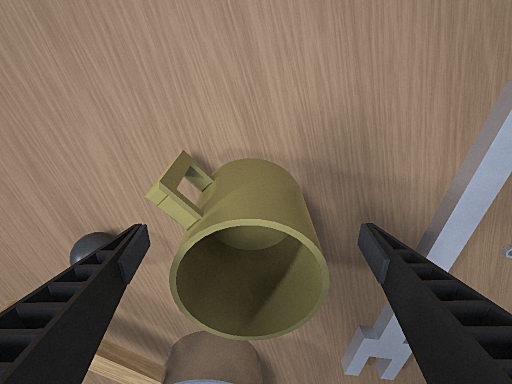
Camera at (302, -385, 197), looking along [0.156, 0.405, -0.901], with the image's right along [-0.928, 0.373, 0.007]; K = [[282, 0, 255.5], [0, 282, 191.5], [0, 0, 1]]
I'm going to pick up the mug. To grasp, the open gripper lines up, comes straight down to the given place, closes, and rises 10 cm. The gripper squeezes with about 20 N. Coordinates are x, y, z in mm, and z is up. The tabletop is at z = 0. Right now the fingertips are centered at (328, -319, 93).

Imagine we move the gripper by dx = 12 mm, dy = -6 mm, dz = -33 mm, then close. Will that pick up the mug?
Yes.

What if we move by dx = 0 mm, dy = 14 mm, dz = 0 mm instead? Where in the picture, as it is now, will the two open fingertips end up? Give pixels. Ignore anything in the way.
(165, 258) and (365, 257)

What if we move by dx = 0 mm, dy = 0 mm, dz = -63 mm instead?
(181, 178) and (325, 178)
